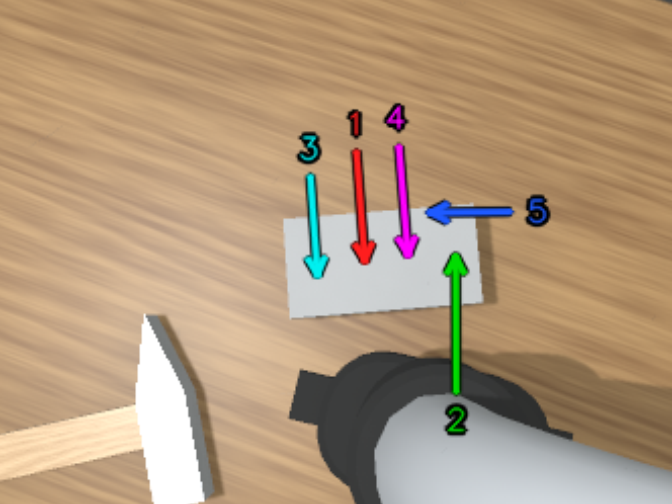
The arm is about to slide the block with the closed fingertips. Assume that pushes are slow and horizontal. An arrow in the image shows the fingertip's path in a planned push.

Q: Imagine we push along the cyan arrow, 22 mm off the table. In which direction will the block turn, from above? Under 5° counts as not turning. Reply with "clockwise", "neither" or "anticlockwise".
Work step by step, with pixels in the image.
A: The push goes from (310, 176) to (317, 274).
In the image, it goes mostly down.
The center of mass is at (382, 262).
The push's line passes left of the center of mass.
Pushing down, left of the center of mass, turns it counterclockwise.
Answer: anticlockwise
